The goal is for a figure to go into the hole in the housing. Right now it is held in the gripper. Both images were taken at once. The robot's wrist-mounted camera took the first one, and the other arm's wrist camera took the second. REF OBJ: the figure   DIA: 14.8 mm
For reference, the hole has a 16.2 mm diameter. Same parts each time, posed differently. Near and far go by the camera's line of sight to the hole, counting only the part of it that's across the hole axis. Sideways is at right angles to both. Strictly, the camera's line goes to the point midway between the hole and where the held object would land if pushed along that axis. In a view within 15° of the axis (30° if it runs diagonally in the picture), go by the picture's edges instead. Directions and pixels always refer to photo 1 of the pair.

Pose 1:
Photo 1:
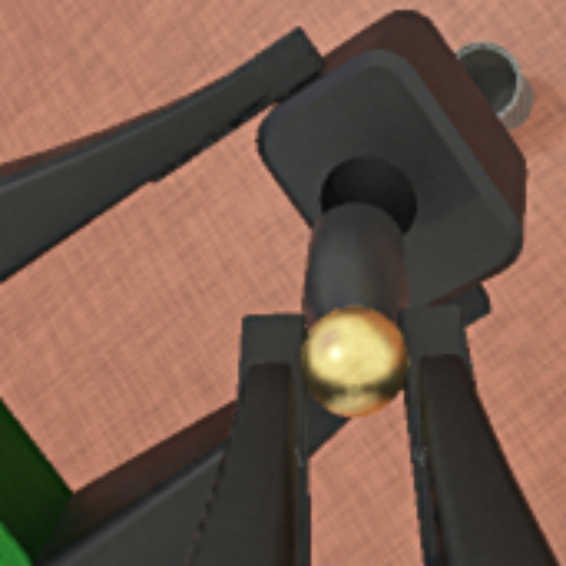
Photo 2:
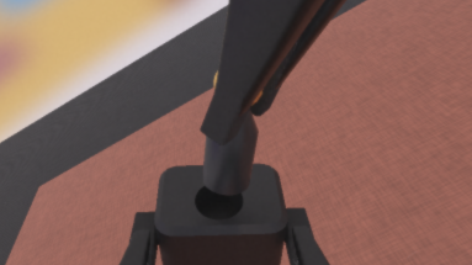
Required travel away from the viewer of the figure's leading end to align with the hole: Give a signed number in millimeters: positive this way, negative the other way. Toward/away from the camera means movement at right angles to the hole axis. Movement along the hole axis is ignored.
-2.5

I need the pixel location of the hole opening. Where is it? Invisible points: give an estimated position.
(368, 202)

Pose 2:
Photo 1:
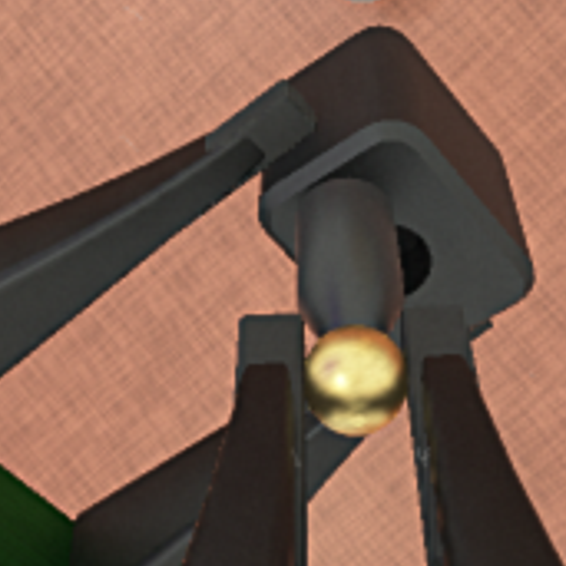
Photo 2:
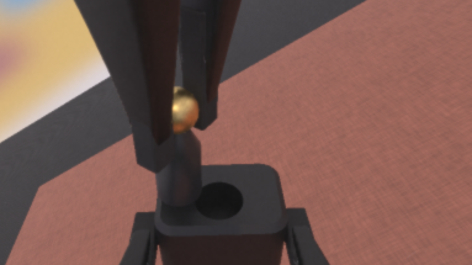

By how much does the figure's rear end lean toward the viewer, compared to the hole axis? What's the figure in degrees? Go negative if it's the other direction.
-2

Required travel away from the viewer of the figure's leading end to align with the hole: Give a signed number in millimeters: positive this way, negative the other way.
12.2

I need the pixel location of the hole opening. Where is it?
(381, 263)
